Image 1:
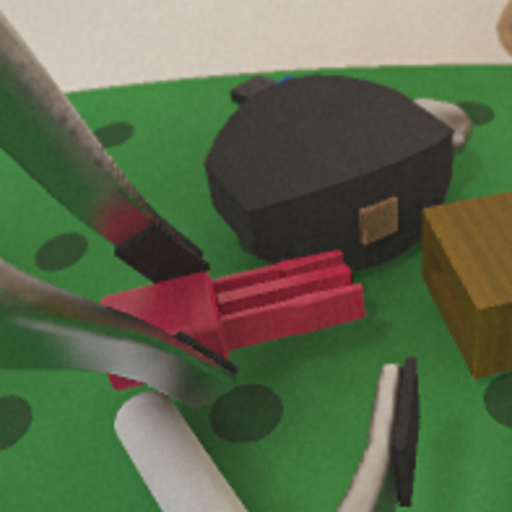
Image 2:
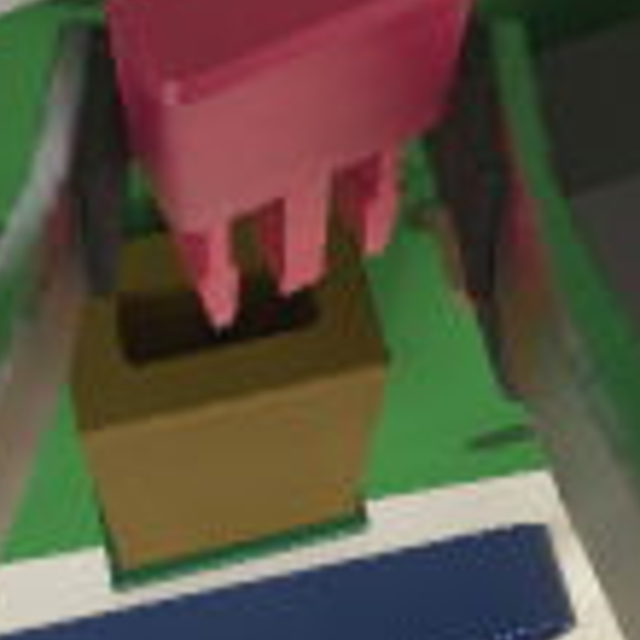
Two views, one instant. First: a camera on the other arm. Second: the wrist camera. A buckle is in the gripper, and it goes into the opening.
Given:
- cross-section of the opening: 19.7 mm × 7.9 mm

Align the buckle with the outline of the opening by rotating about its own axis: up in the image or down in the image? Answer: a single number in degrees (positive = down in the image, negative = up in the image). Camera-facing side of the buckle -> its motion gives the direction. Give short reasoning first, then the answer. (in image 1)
Across its tip, its midline runs from [350, 267] to [353, 297]
Matched to the opening, that would run from [351, 269] to [352, 295]
So it's rolled about 13° up in the image
=> 13
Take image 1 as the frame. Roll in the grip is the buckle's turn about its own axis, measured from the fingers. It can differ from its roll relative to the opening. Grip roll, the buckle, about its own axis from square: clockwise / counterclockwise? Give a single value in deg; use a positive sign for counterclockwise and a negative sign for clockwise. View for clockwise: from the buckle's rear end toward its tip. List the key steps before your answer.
Across its tip, its midline runs from [350, 267] to [353, 297]
Square in the fingers, that would run from [352, 272] to [351, 292]
So it's rolled about 26° counterclockwise
=> 26
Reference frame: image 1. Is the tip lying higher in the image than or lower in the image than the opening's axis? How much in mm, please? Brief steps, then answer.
Tip at [352, 282], opening at [446, 292]
Gap along the axis ≈ 17.5 mm
Pushed straight in, it lands at [437, 262]
Its miss has a component of 30.9 px up in the image
Scale that way ≈ 5.05 px/mm
Offset = 30.9 / 5.05 = 6.1 mm
=> Higher, 6.1 mm
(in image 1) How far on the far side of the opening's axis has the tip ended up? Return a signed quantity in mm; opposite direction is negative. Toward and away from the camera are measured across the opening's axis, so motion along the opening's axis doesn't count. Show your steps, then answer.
Image 1: tip at [352, 282], opening at [446, 292]
Image 2: tip at [284, 255], opening at [216, 309]
Let g be the gap along the axis, d the offset away from image 1's camera, and s the offset downward in image 1
s ≈ -6.1 mm
In image 1 it looks 17.5 mm out along the axis: 0.96 g + 0.27 d + 0.01 s = 17.5
In image 2 it looks 4.3 mm out along the axis: 0.34 g + 0.76 d + 0.55 s = 4.3
Solving: g = 17.7 mm, d = 2.2 mm
=> 2.2
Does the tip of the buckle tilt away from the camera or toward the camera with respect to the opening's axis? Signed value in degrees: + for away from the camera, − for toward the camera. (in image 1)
2
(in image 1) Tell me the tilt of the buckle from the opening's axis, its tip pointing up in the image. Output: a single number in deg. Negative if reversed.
0
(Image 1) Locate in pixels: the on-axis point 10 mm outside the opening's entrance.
[398, 304]
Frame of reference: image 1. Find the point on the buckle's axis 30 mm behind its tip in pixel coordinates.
[200, 318]
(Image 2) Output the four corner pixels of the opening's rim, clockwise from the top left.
[109, 293], [303, 251], [322, 325], [124, 369]
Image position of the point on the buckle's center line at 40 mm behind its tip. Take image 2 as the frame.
[292, 41]
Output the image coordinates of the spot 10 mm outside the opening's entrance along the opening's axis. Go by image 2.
[214, 272]
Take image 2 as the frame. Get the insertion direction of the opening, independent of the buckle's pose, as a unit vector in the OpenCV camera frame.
[-0.03, 0.49, 0.87]
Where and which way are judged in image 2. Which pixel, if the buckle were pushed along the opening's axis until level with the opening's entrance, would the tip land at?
[281, 323]
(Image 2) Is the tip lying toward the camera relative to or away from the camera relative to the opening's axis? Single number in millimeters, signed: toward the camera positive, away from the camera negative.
1.4
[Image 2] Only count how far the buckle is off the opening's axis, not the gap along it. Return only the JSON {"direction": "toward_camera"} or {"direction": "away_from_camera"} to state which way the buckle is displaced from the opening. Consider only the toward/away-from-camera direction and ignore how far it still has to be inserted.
{"direction": "toward_camera"}
